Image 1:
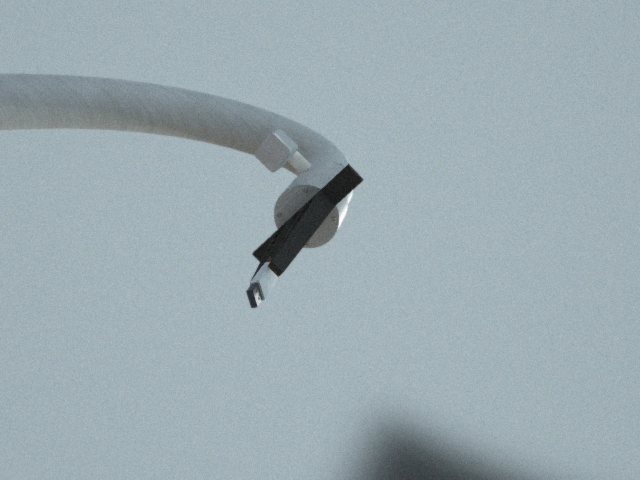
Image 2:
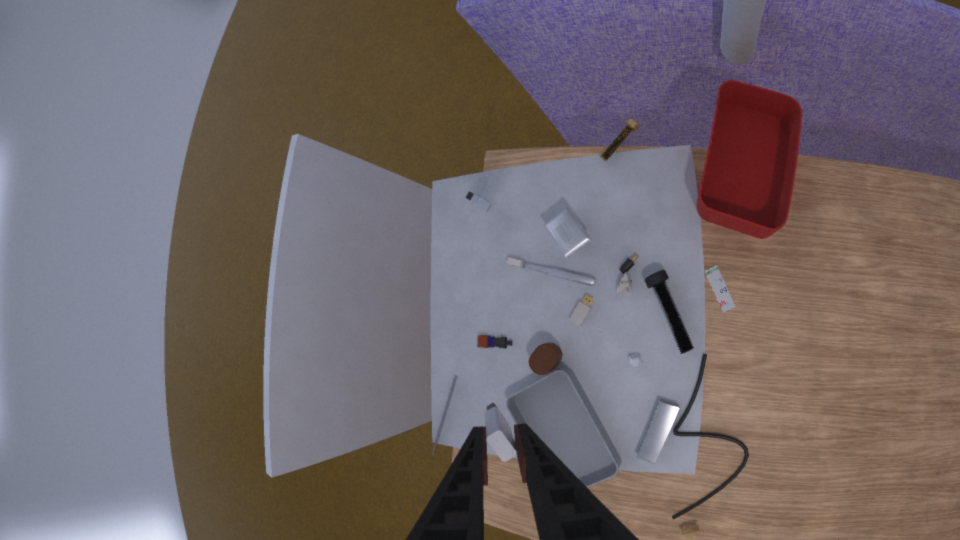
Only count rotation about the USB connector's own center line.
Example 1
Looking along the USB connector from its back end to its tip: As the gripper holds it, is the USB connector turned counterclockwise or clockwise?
counterclockwise

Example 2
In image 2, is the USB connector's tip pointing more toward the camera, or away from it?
away

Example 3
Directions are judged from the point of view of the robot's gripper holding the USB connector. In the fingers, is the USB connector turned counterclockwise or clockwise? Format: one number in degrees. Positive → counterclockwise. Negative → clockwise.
30

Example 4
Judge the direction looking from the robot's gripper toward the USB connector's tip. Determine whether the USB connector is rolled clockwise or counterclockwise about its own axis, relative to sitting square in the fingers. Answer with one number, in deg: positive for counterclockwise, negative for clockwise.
30

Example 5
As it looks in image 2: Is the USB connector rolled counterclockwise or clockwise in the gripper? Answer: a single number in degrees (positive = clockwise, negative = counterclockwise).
-30
